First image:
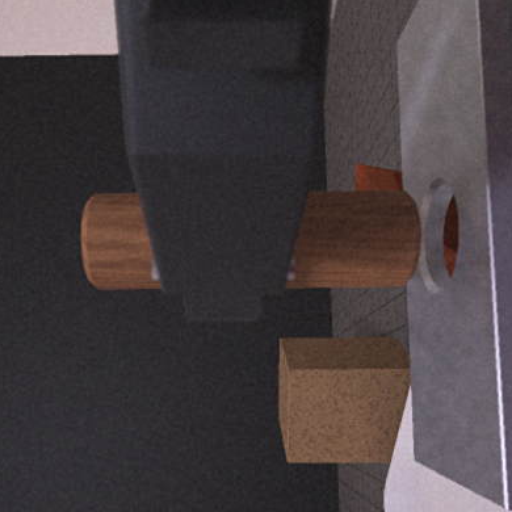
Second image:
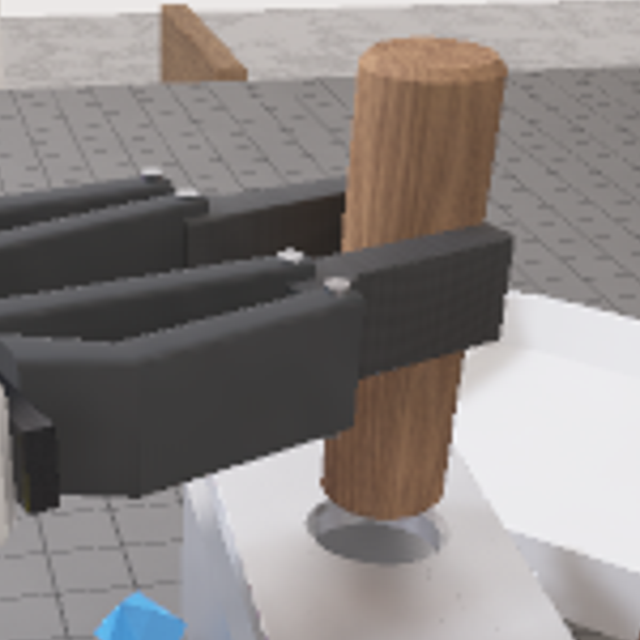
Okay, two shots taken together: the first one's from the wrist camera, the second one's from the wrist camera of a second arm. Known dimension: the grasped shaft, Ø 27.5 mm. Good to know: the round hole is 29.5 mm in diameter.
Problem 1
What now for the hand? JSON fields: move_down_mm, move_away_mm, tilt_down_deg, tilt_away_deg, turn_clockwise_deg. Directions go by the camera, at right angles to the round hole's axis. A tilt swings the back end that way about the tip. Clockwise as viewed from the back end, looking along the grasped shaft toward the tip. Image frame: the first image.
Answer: {"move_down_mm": -0.5, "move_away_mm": 0.1, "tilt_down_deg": 0, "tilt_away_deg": 0, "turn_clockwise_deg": 0}
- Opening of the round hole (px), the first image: (436, 236)
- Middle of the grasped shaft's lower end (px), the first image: (407, 238)
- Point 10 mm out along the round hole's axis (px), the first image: (401, 237)
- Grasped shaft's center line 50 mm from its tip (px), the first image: (233, 240)
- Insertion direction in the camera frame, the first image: [1.00, -0.01, -0.02]
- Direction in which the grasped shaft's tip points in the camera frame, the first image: [1.00, -0.01, -0.02]
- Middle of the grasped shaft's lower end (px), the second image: (381, 494)
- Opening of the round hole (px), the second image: (377, 527)
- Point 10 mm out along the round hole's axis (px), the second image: (382, 487)
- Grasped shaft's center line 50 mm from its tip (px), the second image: (407, 272)
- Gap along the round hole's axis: 8 mm
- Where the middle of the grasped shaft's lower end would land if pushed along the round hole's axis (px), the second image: (377, 525)
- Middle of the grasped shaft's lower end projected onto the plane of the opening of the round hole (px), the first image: (436, 238)
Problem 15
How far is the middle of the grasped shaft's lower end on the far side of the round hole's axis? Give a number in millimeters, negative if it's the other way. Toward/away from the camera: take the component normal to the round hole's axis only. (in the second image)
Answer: 1
